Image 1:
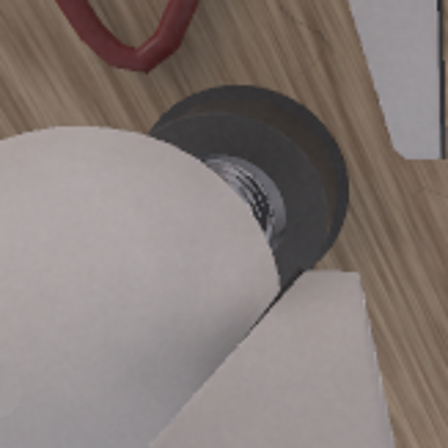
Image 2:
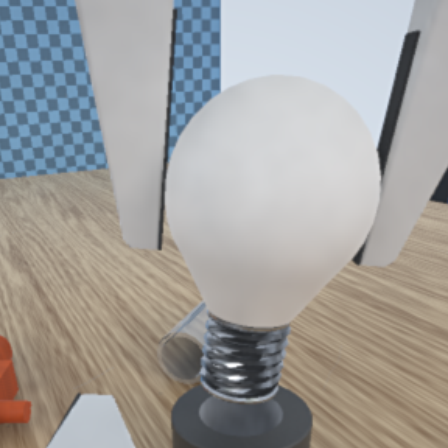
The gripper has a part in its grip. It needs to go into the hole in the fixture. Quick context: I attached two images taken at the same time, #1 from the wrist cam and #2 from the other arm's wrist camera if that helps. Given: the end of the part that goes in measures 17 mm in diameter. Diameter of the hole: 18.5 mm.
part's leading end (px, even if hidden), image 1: [216, 214]
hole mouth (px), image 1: [222, 215]
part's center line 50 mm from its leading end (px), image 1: [30, 356]
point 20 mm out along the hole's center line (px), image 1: [192, 253]
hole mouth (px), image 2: [240, 411]
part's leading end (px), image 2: [238, 384]
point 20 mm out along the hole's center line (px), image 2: [242, 329]
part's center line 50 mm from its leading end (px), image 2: [280, 121]
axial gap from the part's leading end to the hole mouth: 8 mm
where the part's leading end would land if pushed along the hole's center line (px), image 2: [237, 417]
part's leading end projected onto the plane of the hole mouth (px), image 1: [227, 201]
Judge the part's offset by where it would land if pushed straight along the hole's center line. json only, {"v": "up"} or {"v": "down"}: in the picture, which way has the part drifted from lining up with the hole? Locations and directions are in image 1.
{"v": "up"}
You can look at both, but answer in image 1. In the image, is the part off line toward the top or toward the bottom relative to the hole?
Toward the top
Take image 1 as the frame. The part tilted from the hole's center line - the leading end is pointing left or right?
right
